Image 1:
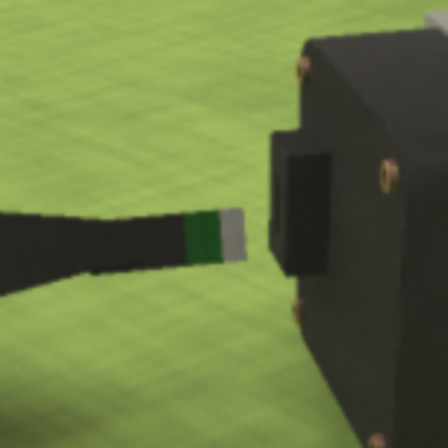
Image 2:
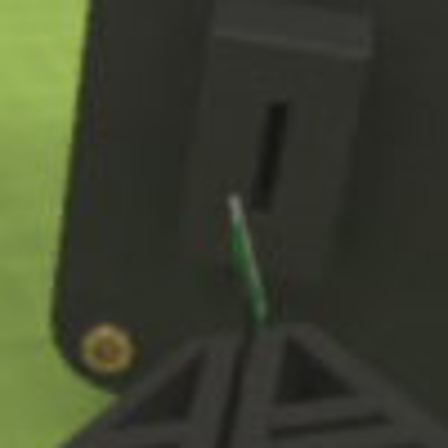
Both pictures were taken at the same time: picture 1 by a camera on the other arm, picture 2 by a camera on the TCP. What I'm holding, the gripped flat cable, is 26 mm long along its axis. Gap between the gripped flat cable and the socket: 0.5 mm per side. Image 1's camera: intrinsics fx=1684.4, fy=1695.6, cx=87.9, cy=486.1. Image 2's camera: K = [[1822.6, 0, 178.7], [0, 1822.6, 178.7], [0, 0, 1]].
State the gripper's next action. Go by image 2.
Tilt the gripped flat cable's back end 5.3° to the left, pivoting on its leading end. Roll it 21.7° clockwise, as seen from its back end. Move the gripped flat cable 1 mm to the right and 5 mm nearer to the camera. Then slide it straight in.

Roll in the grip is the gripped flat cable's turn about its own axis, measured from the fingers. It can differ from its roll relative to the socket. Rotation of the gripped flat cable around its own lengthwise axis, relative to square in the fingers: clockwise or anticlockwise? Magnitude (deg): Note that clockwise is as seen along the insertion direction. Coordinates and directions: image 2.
0.0°
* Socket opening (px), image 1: [276, 205]
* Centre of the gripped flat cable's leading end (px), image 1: [245, 234]
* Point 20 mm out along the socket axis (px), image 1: [153, 216]
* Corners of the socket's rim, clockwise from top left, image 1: [276, 174], [278, 177], [277, 235], [275, 231]
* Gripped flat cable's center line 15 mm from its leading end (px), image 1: [155, 242]
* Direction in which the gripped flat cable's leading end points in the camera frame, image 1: [0.98, -0.12, 0.18]
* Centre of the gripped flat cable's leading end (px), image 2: [247, 245]
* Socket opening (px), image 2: [270, 161]
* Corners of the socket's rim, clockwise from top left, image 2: [270, 103], [290, 107], [269, 216], [250, 213]
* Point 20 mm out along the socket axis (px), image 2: [254, 300]
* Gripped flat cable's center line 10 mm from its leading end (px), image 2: [251, 314]
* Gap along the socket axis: 5 mm
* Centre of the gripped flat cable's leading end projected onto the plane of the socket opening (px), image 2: [251, 212]
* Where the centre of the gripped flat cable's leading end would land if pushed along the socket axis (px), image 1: [275, 231]
